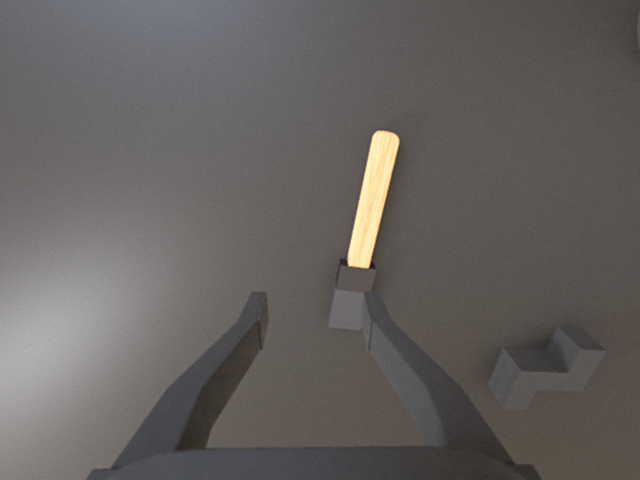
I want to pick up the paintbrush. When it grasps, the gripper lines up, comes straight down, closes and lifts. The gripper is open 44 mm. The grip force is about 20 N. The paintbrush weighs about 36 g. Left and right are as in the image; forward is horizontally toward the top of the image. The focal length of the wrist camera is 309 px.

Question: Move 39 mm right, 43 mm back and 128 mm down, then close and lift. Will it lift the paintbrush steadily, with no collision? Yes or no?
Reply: Yes

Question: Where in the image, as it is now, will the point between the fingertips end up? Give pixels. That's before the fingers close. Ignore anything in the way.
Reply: (358, 257)

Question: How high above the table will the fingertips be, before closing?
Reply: 7 mm

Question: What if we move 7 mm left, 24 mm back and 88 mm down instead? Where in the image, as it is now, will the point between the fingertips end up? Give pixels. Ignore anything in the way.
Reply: (306, 260)

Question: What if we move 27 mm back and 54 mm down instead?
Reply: (315, 288)
